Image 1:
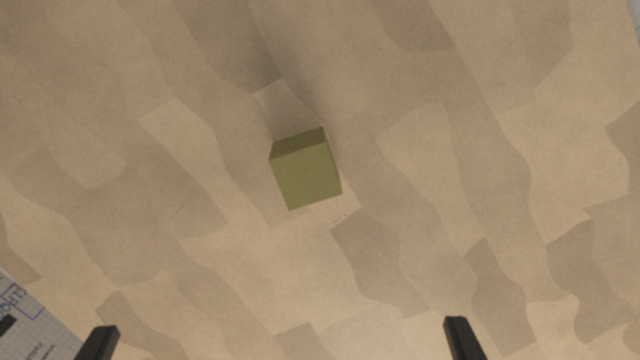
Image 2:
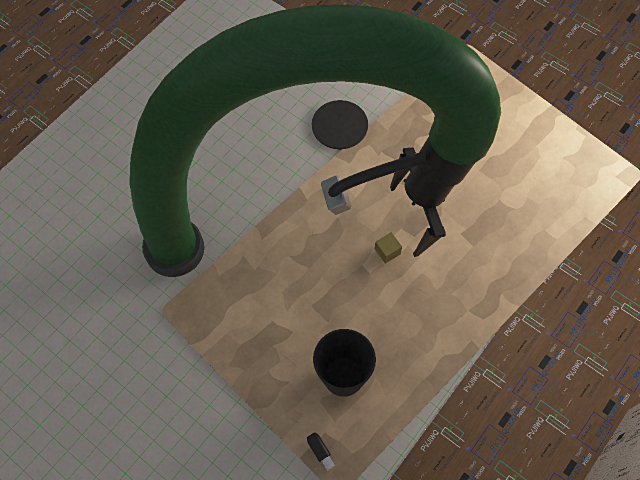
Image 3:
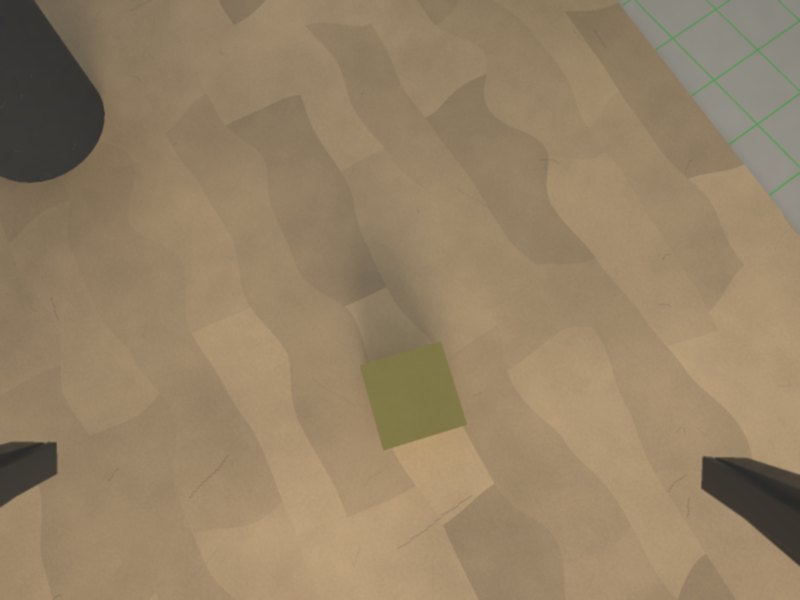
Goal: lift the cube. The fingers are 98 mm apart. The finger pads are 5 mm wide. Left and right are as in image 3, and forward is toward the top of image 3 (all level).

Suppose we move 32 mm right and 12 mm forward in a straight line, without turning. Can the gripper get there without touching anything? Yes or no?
Yes
